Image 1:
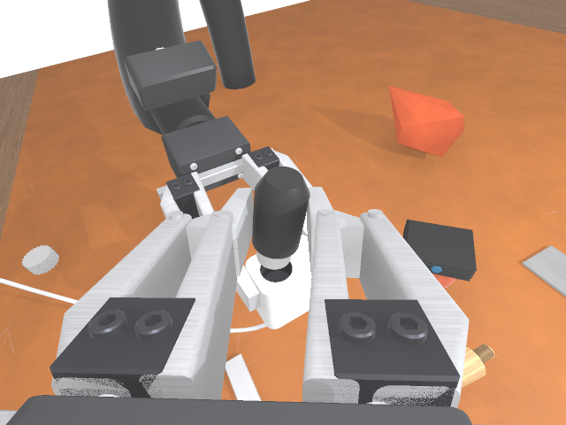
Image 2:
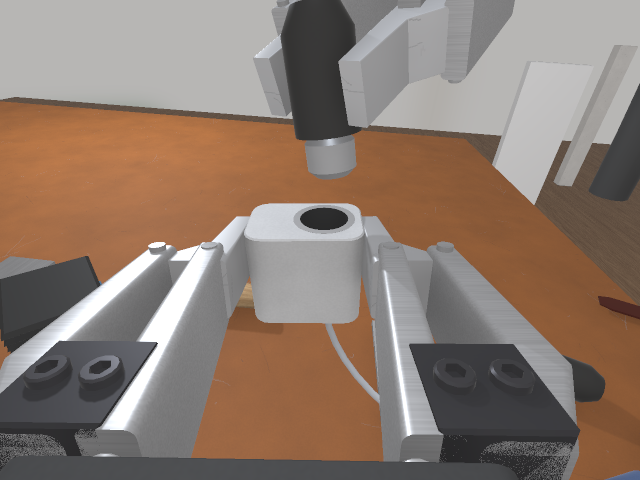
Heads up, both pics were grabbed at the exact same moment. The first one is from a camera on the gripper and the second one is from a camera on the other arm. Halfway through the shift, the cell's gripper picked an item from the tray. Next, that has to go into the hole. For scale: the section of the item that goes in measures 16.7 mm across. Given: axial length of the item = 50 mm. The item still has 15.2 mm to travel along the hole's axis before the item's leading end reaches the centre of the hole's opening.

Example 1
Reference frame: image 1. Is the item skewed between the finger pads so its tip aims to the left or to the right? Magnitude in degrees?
left, 8°

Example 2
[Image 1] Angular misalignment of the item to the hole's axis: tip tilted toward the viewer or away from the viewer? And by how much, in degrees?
away, 1°

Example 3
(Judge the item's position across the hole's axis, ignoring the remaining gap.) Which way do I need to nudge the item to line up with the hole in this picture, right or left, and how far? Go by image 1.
Right, 1.1 mm

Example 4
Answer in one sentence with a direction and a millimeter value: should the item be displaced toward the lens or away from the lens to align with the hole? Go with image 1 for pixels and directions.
It should be displaced 4.9 mm away from the lens.

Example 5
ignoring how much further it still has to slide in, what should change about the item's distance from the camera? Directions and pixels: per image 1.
make it farther

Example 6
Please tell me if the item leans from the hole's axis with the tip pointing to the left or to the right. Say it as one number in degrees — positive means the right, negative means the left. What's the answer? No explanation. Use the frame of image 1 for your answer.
-8

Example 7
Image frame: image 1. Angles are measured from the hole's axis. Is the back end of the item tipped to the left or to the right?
right

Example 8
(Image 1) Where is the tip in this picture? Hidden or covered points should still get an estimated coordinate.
[273, 258]

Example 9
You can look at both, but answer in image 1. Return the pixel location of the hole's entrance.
[276, 268]

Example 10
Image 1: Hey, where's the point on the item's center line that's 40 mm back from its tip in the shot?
[281, 197]

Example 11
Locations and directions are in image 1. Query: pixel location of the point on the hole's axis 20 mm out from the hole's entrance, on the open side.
[274, 244]

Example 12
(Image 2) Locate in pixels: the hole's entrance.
[324, 218]

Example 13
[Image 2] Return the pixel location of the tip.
[332, 174]

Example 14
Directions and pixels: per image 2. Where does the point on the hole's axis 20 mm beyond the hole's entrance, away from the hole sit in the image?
[323, 164]

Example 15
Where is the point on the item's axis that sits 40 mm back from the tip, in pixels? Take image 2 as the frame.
[318, 42]

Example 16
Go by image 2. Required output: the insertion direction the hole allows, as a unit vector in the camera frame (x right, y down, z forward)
[0.02, 0.85, 0.53]

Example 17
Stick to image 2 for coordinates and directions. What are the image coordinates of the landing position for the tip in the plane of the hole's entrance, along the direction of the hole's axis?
[332, 213]

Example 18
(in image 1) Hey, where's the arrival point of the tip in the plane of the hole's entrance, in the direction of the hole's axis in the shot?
[274, 276]

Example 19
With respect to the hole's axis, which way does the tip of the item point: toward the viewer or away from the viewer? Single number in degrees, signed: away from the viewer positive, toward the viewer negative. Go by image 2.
-5

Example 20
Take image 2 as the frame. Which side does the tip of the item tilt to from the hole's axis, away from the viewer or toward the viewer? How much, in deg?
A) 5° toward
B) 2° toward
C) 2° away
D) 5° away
A

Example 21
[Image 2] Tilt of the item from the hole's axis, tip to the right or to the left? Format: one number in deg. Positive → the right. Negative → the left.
7

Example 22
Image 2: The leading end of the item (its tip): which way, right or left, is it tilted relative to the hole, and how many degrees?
Right, 7°
